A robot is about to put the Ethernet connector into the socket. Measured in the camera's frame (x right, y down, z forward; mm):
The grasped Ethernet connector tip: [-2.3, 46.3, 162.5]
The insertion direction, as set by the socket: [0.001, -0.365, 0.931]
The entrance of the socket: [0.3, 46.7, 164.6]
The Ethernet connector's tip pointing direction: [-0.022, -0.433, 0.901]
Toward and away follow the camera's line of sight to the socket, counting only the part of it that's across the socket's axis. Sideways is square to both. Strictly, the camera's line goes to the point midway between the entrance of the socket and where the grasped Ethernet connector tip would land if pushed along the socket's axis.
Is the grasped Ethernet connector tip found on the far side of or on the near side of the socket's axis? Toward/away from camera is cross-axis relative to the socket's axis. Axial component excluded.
near side
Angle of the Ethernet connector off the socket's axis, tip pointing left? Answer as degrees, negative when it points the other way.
+1
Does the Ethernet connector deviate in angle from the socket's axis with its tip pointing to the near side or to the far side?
near side
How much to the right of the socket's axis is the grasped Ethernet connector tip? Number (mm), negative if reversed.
-2.6
